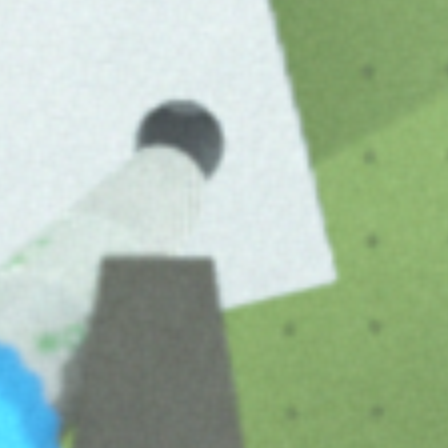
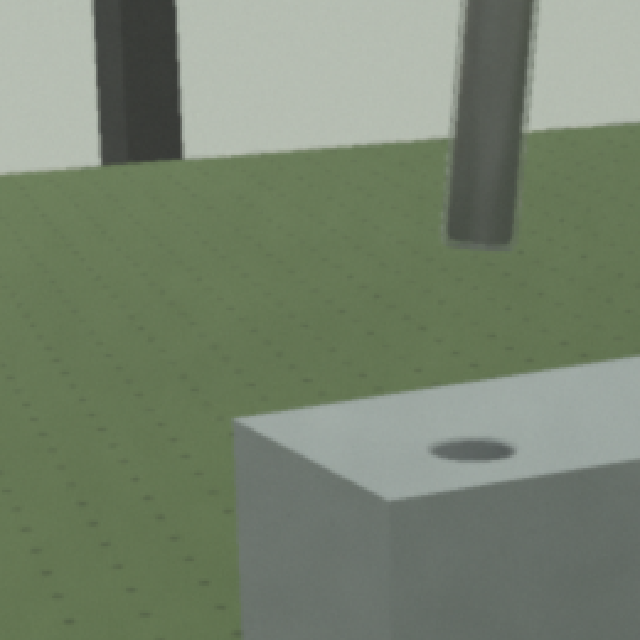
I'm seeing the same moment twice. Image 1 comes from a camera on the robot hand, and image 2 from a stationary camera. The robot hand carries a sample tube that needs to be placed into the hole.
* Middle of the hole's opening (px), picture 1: (180, 145)
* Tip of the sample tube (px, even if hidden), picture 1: (160, 194)
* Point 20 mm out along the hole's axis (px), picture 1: (175, 188)
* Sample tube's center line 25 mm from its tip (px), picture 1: (127, 232)
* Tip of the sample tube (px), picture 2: (478, 247)
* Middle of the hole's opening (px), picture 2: (473, 448)
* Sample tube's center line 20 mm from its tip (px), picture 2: (491, 102)
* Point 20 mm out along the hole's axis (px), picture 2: (470, 309)
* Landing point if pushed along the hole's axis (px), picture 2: (482, 445)
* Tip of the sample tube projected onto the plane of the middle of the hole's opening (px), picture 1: (170, 131)
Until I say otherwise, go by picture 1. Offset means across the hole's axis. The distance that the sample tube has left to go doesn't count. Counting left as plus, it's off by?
1.3 mm
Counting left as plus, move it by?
-1.3 mm
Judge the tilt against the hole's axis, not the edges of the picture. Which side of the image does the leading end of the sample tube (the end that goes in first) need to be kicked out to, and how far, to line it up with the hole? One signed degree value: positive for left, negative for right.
5°
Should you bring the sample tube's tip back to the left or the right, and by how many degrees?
The left, 5°
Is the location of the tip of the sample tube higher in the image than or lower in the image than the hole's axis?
Higher
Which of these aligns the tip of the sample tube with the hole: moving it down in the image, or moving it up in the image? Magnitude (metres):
Down, 0.0017 m
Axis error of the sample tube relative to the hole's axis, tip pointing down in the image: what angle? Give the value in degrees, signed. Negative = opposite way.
8
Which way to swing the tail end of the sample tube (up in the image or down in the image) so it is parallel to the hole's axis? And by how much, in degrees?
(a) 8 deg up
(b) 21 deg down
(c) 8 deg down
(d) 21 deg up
c
